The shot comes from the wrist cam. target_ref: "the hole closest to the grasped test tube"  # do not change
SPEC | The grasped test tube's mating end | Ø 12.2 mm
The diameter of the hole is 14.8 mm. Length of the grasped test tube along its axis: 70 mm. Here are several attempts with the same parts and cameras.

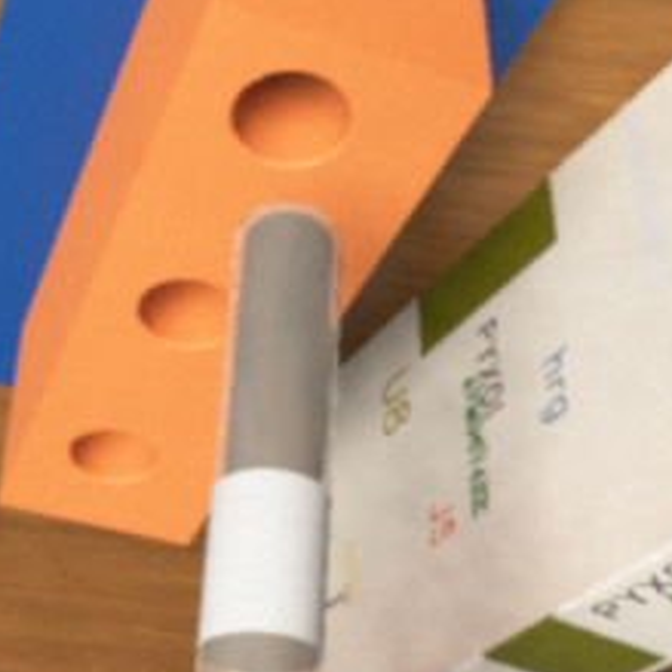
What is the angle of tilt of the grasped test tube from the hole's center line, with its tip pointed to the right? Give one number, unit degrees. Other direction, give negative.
2.6
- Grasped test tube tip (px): (290, 232)
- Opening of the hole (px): (291, 121)
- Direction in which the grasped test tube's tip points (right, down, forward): [0.06, -0.89, 0.45]

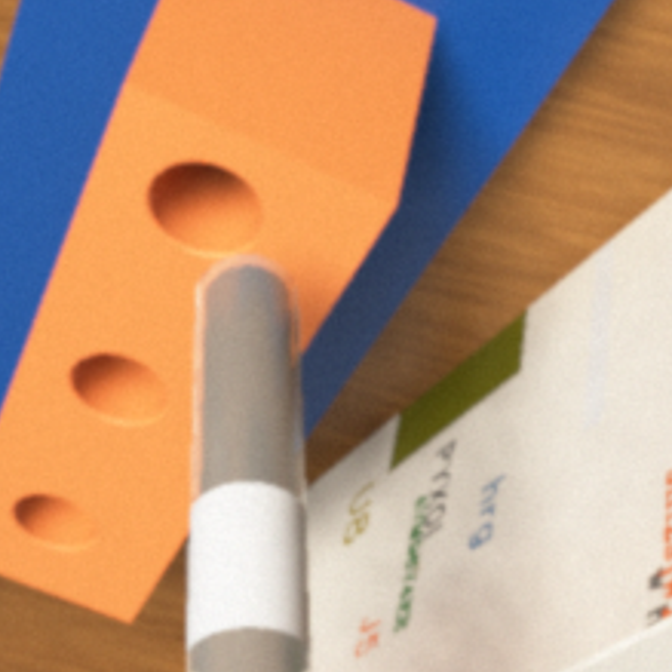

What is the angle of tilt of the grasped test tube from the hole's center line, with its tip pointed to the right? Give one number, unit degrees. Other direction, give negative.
-11.7
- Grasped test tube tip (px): (247, 288)
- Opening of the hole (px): (205, 210)
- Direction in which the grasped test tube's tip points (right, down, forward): [-0.01, -0.80, 0.60]

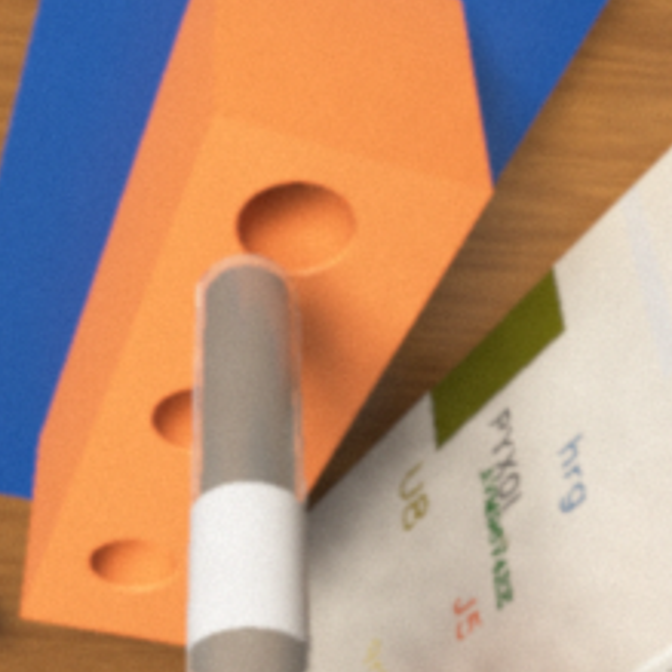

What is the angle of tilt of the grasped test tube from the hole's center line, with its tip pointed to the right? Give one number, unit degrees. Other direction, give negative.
0.0
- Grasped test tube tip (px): (247, 288)
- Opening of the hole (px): (295, 229)
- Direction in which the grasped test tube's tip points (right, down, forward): [-0.01, -0.80, 0.60]
